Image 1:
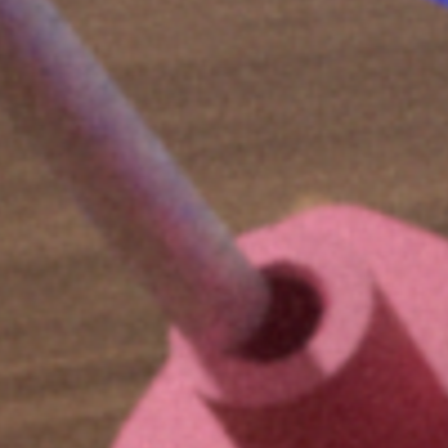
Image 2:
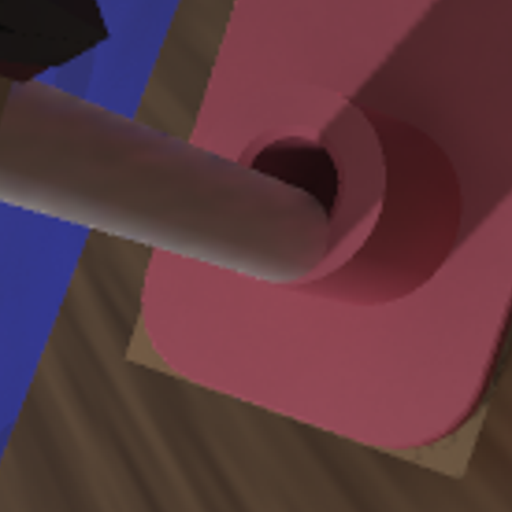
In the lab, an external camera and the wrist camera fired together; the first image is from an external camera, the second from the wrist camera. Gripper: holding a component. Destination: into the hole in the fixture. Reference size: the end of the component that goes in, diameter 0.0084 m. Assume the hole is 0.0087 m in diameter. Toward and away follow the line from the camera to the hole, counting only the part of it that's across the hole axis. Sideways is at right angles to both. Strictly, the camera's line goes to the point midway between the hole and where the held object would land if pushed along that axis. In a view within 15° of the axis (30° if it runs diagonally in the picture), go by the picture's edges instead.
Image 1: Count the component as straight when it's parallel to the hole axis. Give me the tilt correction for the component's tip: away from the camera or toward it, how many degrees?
Toward the camera, 2.7°
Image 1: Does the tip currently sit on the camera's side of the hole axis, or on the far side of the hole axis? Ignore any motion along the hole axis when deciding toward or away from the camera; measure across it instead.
far side
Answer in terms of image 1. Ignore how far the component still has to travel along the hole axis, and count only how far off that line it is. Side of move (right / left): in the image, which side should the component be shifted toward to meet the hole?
Right
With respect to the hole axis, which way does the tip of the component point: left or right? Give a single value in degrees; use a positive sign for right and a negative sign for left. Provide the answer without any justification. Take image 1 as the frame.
2.4
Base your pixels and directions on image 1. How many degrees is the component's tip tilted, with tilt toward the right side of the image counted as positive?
2.4°
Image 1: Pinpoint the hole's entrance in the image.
(271,313)
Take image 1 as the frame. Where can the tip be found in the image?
(222,307)
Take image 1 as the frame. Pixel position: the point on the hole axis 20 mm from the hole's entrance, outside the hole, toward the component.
(184,184)
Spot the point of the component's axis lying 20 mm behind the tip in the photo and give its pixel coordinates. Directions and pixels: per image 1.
(131,191)
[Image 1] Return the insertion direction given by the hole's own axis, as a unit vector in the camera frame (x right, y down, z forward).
[0.46, 0.49, 0.74]
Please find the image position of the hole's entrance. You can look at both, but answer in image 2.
(286,184)
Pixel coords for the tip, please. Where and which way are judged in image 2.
(282,234)
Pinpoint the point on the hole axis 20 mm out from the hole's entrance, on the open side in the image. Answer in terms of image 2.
(190,152)
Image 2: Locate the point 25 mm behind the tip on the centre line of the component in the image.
(177,197)
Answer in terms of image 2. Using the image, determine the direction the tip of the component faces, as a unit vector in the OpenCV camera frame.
[0.48, 0.04, 0.87]
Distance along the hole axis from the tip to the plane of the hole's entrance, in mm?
0 mm
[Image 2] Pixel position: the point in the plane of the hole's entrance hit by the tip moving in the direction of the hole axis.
(284,234)
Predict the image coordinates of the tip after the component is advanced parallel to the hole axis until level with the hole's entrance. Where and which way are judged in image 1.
(224,309)
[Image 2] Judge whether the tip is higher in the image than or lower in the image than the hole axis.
lower
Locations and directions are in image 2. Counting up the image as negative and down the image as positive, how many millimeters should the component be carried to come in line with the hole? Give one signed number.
-4 mm
